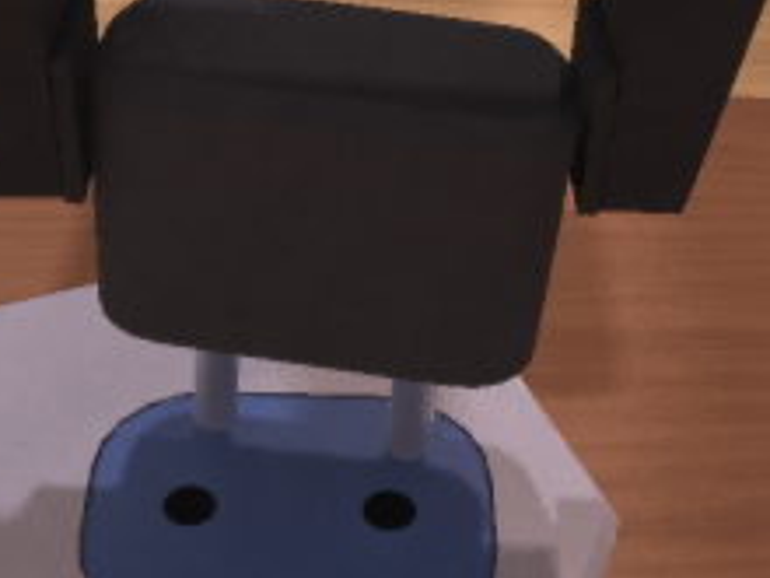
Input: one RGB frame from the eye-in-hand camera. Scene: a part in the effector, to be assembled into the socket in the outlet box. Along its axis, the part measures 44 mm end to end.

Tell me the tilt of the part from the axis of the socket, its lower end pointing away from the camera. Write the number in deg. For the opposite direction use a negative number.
0
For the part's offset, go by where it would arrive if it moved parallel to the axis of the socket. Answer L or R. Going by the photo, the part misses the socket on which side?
R
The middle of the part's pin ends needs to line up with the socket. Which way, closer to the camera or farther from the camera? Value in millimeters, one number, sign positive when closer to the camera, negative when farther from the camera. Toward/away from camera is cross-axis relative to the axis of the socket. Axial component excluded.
8.5
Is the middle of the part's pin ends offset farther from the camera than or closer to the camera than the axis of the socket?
farther
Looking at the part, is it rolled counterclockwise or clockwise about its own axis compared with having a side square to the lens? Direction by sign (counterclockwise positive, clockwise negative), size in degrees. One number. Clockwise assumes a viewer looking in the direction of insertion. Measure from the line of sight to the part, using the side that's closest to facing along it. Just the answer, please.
-6
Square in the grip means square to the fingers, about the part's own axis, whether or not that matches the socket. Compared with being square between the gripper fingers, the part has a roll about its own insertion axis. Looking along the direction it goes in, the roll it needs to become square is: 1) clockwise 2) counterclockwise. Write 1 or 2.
2
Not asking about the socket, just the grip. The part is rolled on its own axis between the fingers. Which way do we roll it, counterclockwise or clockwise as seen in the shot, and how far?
Counterclockwise, 8°
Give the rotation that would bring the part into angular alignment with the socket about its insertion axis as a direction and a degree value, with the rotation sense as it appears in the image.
anticlockwise 8 deg
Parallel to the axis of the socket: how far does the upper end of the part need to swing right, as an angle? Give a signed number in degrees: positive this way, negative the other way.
-2
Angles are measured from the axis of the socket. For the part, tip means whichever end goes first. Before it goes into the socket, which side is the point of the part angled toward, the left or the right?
It's angled toward the left.
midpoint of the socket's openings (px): (289, 508)
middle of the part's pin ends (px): (310, 433)
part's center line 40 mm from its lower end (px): (335, 86)
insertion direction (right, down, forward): [-0.02, 0.77, 0.64]
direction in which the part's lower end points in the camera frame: [-0.06, 0.76, 0.64]
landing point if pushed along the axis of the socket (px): (310, 443)
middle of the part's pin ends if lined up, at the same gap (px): (289, 497)
